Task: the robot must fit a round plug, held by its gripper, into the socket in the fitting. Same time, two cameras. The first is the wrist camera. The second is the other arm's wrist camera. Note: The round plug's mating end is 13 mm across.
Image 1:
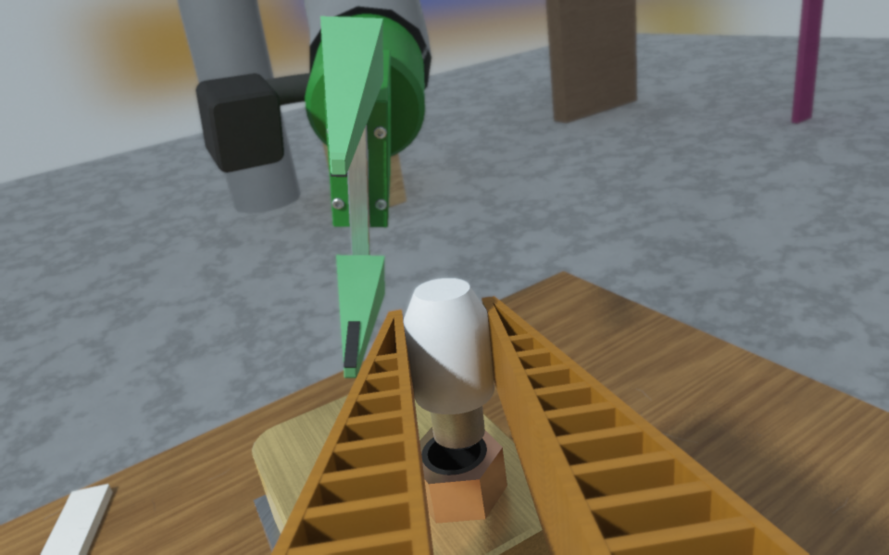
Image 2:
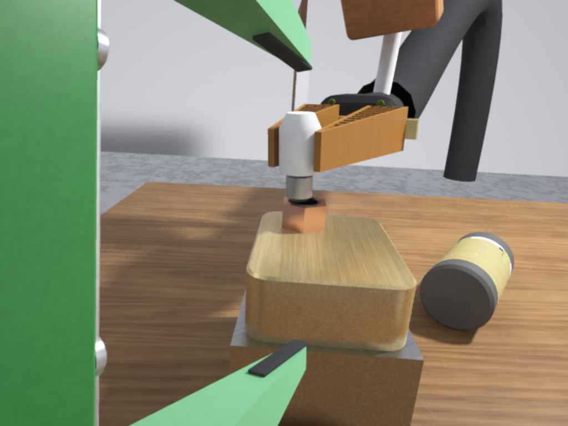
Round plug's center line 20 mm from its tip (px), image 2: (299, 158)
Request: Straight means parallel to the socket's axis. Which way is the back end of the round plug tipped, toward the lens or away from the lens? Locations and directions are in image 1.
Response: Away from the lens
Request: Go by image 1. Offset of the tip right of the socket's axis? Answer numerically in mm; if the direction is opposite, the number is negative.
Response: 2.0
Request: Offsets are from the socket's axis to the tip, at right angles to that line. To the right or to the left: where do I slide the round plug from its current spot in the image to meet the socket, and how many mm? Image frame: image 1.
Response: To the left, 2.0 mm
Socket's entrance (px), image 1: (454, 451)
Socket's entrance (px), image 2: (304, 201)
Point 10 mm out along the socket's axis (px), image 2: (306, 181)
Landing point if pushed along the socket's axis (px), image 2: (298, 201)
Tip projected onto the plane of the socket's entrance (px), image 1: (460, 442)
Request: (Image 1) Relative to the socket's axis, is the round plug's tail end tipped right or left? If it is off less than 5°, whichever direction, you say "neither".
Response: neither
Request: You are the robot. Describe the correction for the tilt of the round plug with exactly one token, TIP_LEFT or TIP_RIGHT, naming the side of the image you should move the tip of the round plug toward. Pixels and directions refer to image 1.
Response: TIP_RIGHT
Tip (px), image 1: (460, 438)
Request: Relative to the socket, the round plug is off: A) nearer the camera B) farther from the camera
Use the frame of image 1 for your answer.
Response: B
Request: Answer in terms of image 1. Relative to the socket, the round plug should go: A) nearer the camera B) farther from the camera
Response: A
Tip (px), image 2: (298, 199)
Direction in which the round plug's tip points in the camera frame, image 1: [0.11, 0.92, 0.38]
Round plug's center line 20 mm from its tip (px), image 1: (451, 369)
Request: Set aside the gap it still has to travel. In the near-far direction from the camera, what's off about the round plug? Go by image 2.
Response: It's too near the camera.
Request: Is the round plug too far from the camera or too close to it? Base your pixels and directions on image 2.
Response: Too close to the camera, by 1.9 mm.
